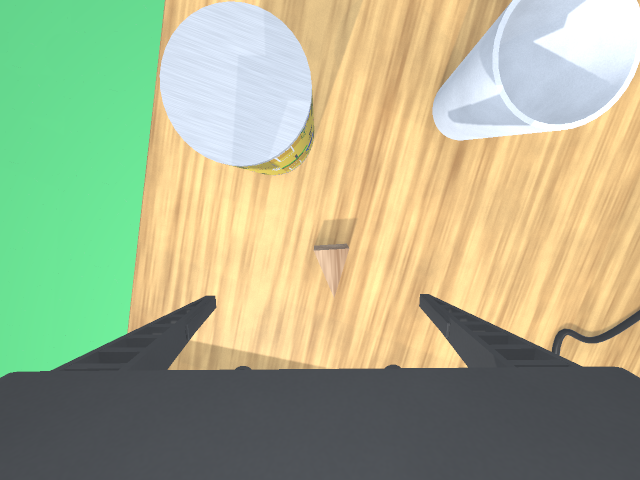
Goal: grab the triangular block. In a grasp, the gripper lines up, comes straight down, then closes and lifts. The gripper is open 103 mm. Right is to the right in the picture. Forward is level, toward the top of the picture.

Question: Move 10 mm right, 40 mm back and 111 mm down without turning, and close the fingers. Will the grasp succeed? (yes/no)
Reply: yes

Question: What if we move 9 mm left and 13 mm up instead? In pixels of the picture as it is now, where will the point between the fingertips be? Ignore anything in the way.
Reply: [298, 311]

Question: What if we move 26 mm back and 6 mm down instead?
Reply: [318, 340]
